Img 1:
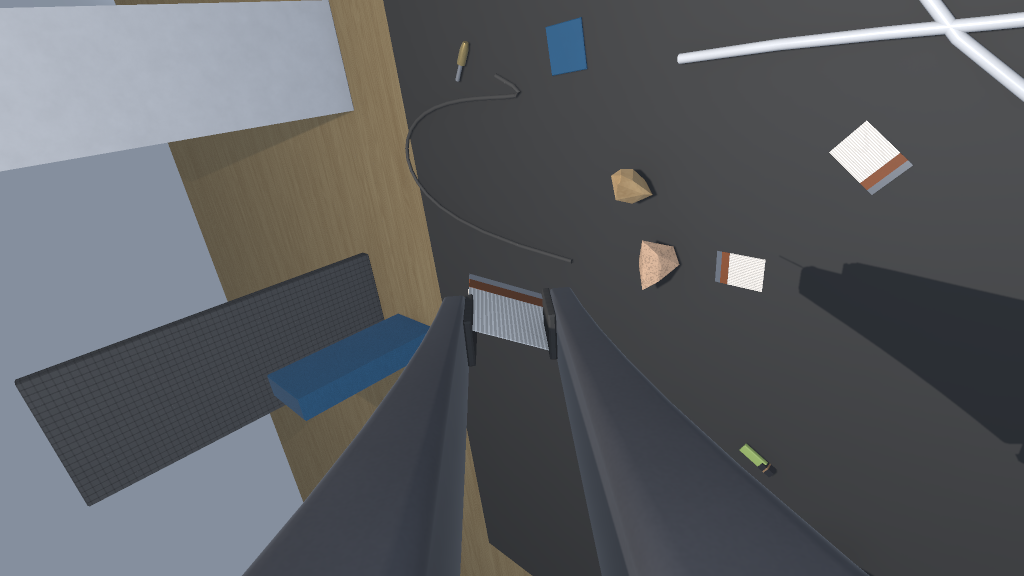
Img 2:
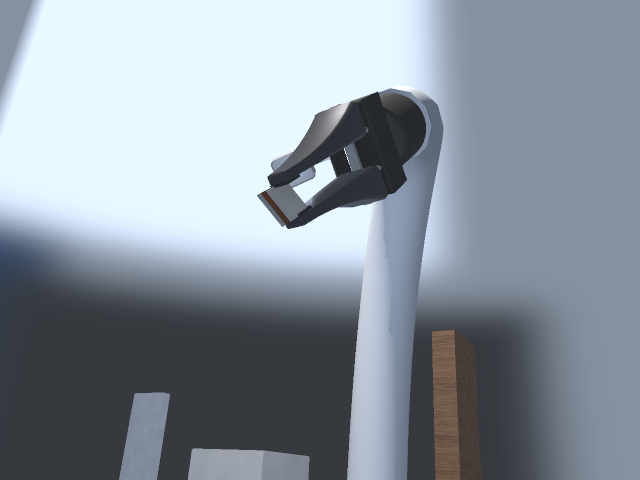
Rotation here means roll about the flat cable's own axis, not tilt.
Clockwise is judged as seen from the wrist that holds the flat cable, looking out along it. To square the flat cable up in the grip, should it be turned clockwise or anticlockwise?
Anticlockwise
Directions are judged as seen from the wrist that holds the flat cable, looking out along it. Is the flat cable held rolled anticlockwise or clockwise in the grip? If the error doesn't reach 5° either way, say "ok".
Clockwise
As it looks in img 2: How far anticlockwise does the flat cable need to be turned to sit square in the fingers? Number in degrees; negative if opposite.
-22.6
